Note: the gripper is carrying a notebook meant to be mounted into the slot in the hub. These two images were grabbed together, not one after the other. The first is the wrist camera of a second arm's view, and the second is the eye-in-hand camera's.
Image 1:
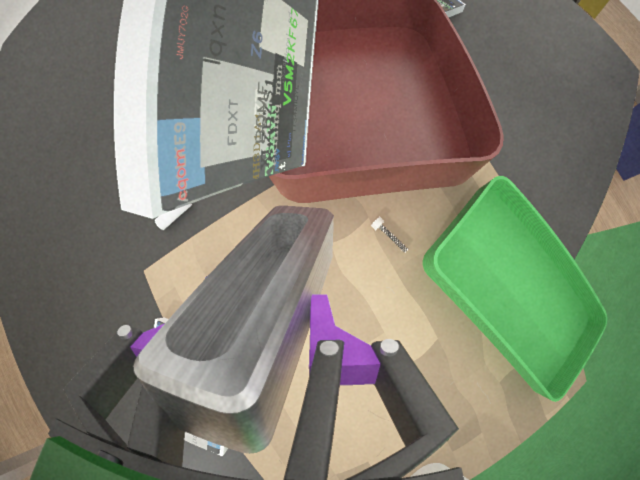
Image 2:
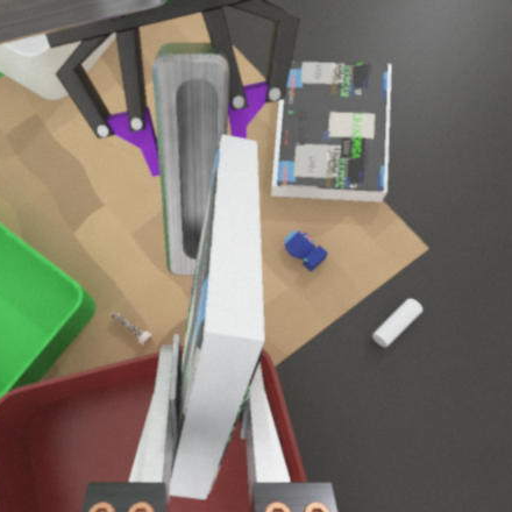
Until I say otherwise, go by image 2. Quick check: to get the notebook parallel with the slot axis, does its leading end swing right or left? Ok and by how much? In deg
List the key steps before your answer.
Leading end at [219, 230]
50 mm back along its center line: [214, 309]
If it were straight, that would be at [221, 303]
The difference has a component of 7.7 px left
At about 2.87 px/mm, that's 7.7 / 2.87 = 2.7 mm
Its tail end leans asin(2.7 / 50) = 3° that way, so its leading end points right
Final answer: Left, 3°

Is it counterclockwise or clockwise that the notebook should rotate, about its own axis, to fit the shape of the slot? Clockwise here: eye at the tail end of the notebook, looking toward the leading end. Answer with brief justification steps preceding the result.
Across its leading end, its midline runs from [204, 227] to [234, 233]
Matched to the slot, that would run from [204, 230] to [235, 230]
So it's rolled about 10° clockwise
Final answer: Counterclockwise

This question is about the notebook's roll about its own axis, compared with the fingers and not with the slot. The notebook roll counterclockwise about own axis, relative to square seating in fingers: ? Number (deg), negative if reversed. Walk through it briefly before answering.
Across its leading end, its midline runs from [204, 227] to [234, 233]
Square in the fingers, that would run from [204, 230] to [235, 230]
So it's rolled about 10° clockwise
Final answer: -10

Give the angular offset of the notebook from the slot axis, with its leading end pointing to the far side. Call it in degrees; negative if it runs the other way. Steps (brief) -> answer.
If it were straight, the notebook would be seen about 29° from end-on
It's seen about 32° from end-on
Its tail end leans 32 - 29 = 3° to the far side, so its leading end points to the near side
Final answer: -3

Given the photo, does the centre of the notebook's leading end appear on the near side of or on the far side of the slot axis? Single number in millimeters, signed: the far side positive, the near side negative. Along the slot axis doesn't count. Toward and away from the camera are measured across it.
+11.7

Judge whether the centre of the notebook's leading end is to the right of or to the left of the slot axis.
Right
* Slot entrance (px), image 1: [256, 259]
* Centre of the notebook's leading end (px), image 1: [238, 178]
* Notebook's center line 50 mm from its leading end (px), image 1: [246, 23]
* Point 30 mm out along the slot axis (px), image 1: [247, 159]
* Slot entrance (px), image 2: [198, 181]
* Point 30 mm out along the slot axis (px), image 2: [196, 214]
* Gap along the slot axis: 21.8 mm
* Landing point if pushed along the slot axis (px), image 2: [218, 206]
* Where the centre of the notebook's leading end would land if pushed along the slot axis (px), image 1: [244, 240]

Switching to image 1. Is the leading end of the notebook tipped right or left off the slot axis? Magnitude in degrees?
Left, 4°

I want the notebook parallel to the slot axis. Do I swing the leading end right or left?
Right
